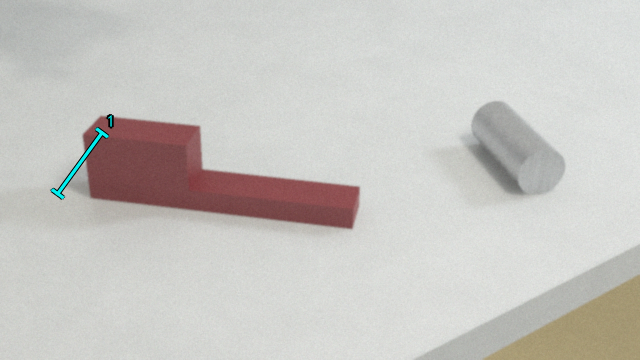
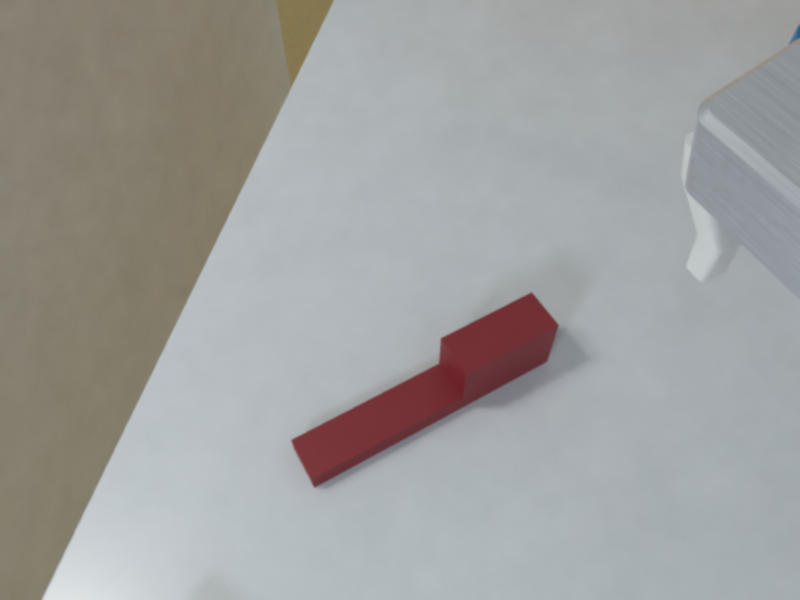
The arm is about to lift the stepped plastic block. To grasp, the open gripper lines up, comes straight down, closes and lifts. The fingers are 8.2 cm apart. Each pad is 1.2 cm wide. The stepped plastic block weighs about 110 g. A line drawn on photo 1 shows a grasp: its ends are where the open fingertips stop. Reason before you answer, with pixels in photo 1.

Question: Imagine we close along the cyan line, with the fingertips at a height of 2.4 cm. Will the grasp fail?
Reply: Open fingertips: [57, 193] and [102, 132]
Way in: clear.
The fingers overlap it by 2.2 cm from their tips.
They only catch its edge, so the first finger pushes it aside.
Answer: Yes.
